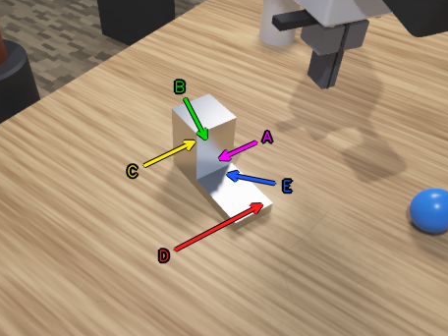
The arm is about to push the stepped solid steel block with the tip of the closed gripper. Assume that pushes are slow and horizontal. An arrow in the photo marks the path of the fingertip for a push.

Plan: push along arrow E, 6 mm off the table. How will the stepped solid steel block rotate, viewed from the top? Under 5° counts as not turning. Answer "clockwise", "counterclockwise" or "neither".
clockwise
